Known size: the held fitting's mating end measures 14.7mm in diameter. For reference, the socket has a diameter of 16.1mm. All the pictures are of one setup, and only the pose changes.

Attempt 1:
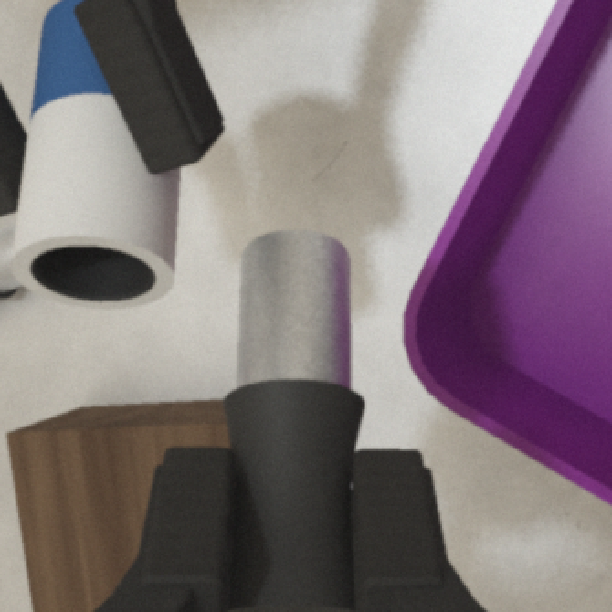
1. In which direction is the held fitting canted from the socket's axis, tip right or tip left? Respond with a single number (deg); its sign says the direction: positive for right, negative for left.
0
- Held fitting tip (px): (295, 255)
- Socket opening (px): (93, 275)
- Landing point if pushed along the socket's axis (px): (295, 254)

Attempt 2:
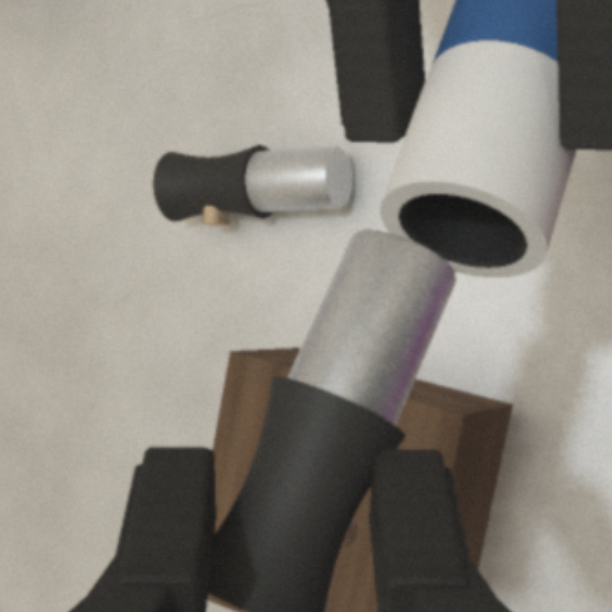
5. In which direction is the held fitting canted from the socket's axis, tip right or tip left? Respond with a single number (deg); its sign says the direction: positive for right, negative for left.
5
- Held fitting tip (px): (405, 256)
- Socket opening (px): (462, 232)
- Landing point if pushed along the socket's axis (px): (419, 215)

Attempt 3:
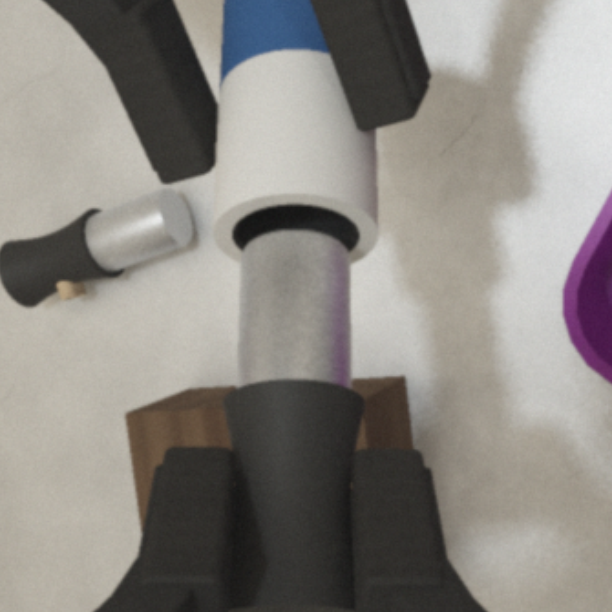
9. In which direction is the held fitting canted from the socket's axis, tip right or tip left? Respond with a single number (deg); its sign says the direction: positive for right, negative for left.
0
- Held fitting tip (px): (295, 255)
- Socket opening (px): (295, 236)
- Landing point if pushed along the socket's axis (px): (295, 236)

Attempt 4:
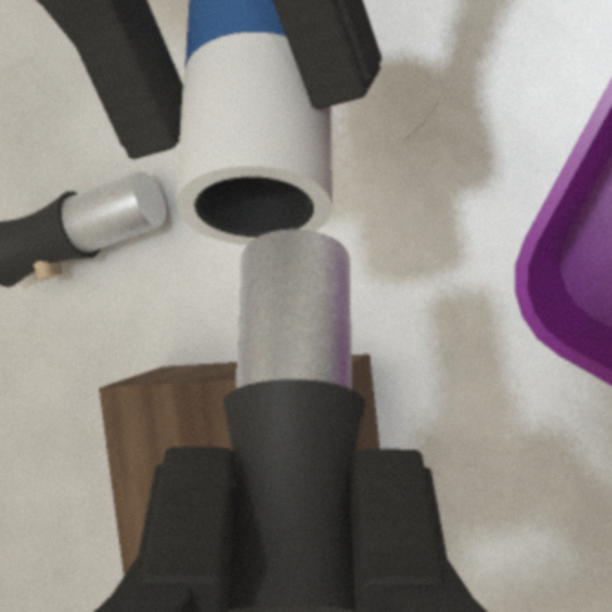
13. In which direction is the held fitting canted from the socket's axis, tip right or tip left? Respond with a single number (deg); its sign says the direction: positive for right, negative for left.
0
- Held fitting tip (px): (295, 255)
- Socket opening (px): (254, 208)
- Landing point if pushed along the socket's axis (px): (296, 183)

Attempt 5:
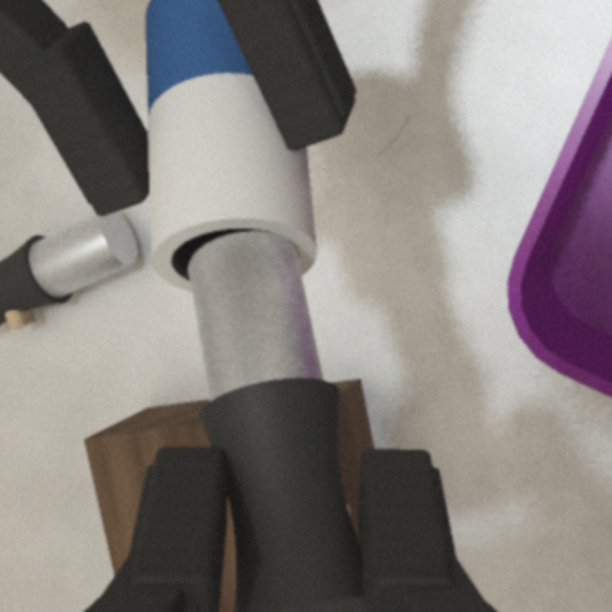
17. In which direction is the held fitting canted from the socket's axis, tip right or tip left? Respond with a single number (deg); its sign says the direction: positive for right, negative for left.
-6
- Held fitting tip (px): (242, 257)
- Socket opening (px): (235, 259)
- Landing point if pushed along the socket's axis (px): (241, 251)

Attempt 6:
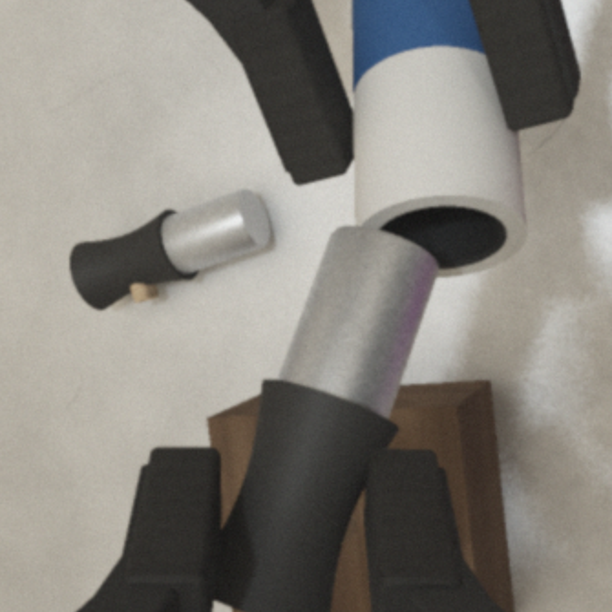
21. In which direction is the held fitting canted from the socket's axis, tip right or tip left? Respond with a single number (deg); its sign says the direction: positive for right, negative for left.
21
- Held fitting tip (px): (385, 249)
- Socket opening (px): (440, 239)
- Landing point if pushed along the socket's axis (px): (385, 230)

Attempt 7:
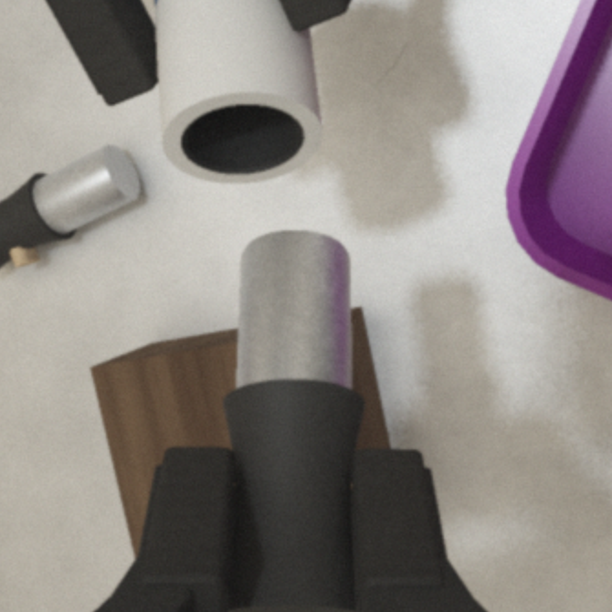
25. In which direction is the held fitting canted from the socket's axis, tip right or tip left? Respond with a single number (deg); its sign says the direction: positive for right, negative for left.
6
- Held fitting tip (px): (295, 255)
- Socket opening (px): (242, 141)
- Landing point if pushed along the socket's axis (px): (283, 143)

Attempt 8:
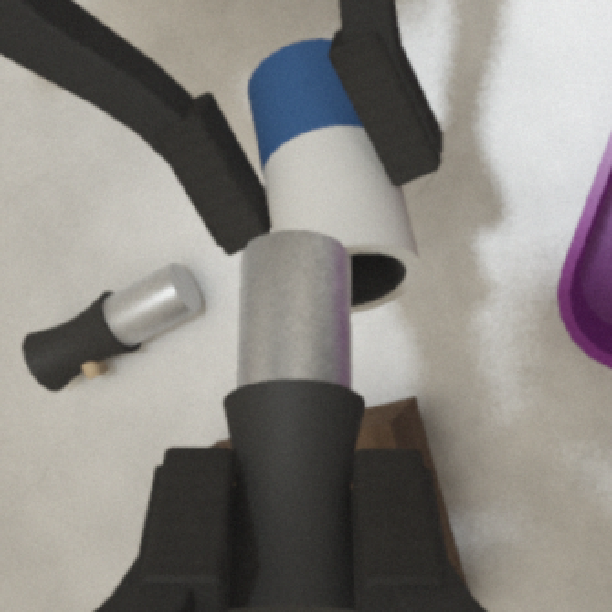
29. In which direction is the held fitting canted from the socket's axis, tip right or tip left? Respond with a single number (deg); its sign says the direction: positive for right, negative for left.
10
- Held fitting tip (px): (295, 255)
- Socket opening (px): (353, 281)
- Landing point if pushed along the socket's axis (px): (284, 198)
